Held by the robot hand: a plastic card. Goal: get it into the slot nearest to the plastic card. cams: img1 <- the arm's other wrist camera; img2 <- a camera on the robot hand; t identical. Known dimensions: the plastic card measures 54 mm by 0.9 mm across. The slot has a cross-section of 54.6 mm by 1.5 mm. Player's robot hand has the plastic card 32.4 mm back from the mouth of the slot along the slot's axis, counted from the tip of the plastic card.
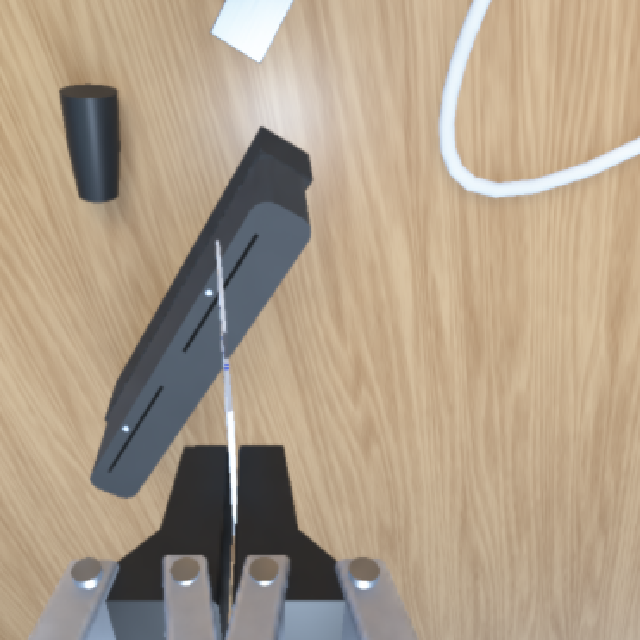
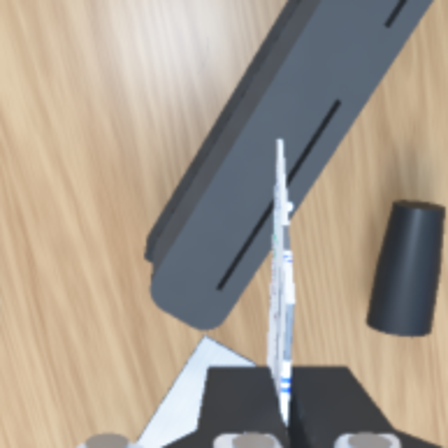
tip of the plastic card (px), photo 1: (222, 326)
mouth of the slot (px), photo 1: (218, 296)
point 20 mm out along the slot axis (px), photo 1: (214, 327)
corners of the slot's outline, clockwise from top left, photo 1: (253, 234), (257, 237), (186, 351), (182, 349)
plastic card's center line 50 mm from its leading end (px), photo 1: (228, 421)
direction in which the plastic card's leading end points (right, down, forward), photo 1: [-0.07, -0.50, 0.86]
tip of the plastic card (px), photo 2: (273, 264)
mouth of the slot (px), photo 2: (276, 199)
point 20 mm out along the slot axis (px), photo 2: (285, 214)
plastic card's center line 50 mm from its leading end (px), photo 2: (276, 369)
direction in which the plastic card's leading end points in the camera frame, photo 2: [0.09, -0.46, 0.88]
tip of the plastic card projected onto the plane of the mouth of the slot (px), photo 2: (260, 232)
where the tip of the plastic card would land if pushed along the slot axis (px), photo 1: (227, 275)
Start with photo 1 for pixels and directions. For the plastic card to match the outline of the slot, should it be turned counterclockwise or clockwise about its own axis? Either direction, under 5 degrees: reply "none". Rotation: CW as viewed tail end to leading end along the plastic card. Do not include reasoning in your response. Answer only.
clockwise
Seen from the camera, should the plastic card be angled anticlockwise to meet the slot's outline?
No
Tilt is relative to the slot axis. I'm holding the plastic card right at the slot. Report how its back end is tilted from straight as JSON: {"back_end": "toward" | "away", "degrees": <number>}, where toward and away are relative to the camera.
{"back_end": "toward", "degrees": 7}
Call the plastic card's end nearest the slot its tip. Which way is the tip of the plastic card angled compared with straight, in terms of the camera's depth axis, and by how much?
Away from the camera, 7°
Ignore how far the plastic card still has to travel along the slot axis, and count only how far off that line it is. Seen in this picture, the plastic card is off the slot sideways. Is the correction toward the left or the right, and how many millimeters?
Toward the left, 2.3 mm
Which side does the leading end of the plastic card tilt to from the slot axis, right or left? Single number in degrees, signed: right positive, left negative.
-4
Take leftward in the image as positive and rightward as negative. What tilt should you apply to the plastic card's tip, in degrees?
-4°
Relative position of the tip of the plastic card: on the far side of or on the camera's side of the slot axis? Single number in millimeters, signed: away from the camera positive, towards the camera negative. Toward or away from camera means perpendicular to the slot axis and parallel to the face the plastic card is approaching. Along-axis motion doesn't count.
-8.8
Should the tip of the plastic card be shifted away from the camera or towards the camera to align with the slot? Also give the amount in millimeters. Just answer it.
away, 8.8 mm
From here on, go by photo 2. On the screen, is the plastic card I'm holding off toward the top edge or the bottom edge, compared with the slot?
bottom
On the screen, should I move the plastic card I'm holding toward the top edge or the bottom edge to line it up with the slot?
top
